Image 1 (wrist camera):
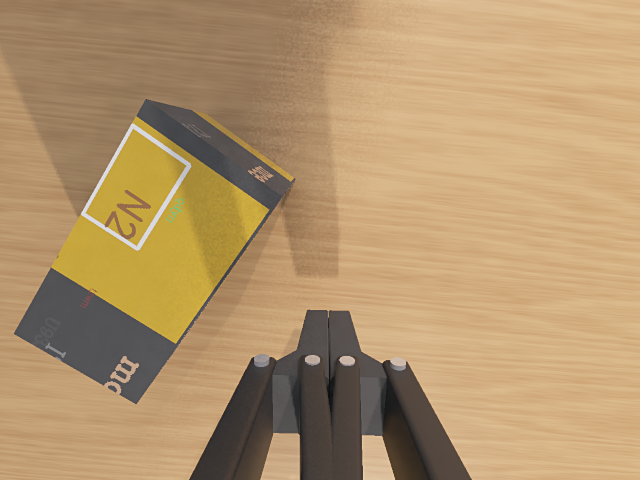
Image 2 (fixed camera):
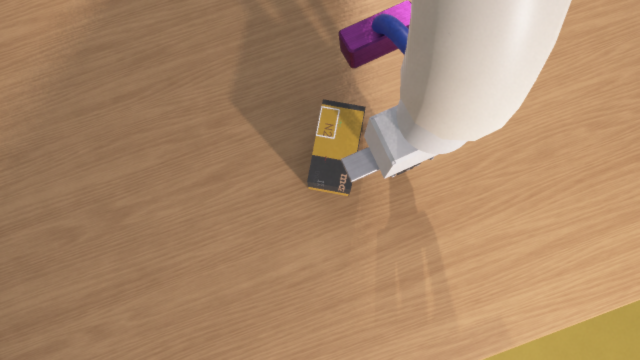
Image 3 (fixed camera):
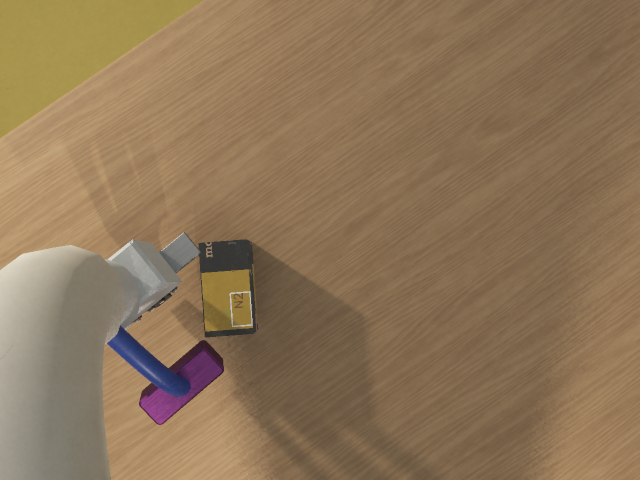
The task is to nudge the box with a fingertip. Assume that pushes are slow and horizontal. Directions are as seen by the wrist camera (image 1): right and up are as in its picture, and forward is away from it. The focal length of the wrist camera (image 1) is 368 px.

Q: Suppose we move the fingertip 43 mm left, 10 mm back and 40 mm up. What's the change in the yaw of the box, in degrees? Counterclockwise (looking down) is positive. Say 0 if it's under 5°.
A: 17

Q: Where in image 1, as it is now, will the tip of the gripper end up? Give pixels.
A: (216, 233)

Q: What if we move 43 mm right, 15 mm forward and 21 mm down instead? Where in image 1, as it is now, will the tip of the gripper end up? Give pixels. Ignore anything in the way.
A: (422, 370)

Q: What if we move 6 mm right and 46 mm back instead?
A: (353, 373)
